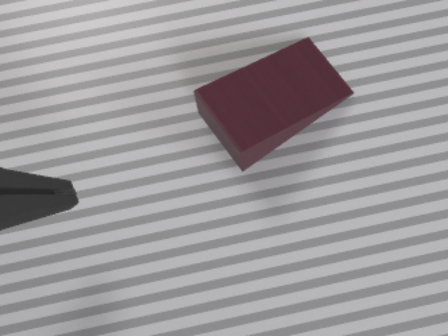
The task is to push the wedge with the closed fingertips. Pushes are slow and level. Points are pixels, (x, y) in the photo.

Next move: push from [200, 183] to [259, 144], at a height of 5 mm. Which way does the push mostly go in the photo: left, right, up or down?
right

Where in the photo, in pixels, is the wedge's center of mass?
[259, 107]

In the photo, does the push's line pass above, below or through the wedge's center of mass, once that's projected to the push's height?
Below it

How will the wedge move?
It slides, and turns counterclockwise by about 10° (seen from above).
